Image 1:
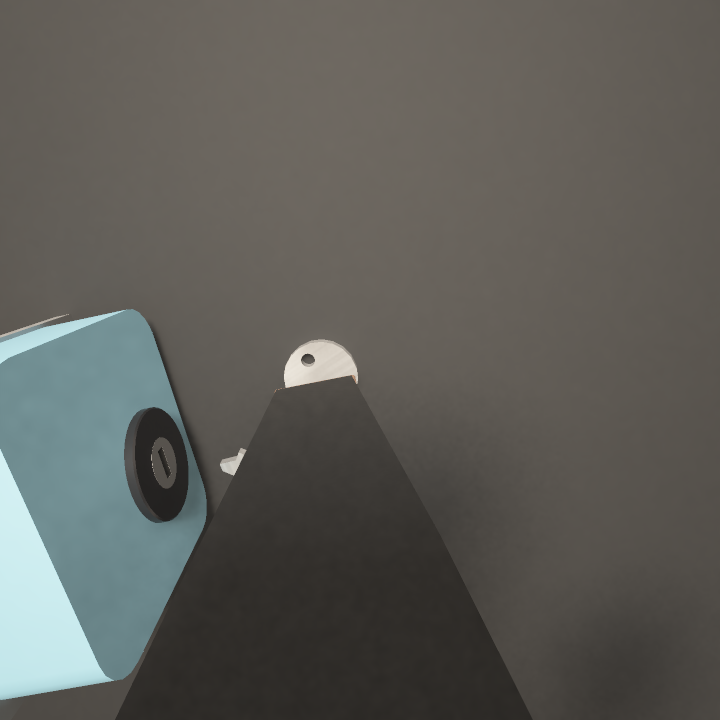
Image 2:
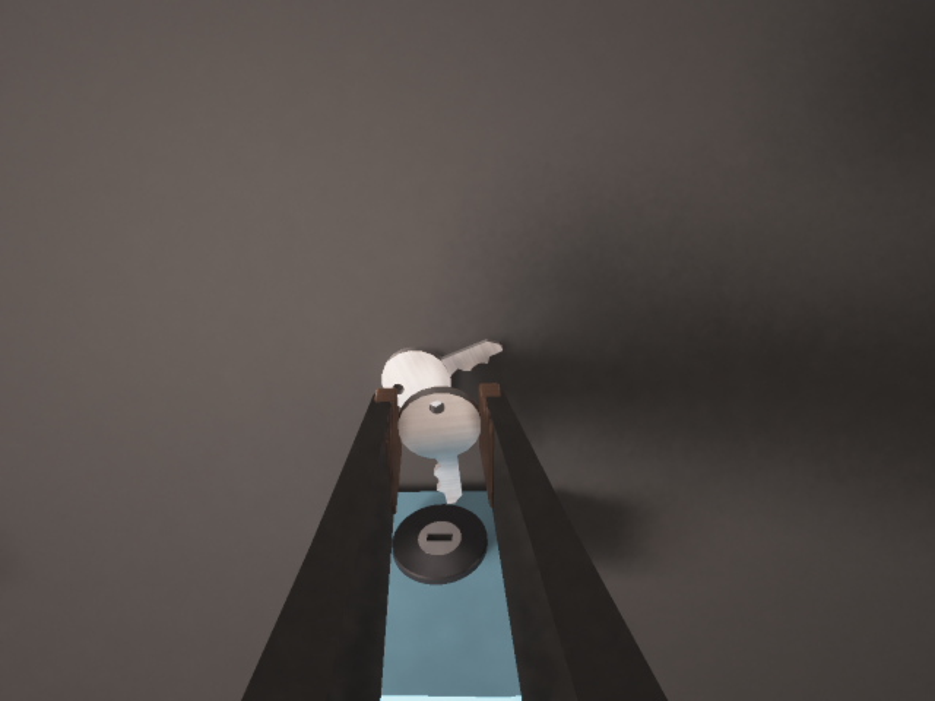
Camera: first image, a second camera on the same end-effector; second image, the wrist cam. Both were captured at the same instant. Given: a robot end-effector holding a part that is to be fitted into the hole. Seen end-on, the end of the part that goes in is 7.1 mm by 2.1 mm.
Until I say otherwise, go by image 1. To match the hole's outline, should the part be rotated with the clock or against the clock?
with
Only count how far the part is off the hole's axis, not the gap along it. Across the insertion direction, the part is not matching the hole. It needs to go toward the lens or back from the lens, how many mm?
Toward the lens, 2.2 mm.
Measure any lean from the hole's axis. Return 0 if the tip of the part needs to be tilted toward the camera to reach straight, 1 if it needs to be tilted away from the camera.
0
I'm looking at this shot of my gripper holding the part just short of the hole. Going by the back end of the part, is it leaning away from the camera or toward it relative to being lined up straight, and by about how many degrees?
Toward the camera, 6°
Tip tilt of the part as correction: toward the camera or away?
As correction, the tip should be tilted 6° toward the camera.
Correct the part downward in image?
No
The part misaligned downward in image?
Yes
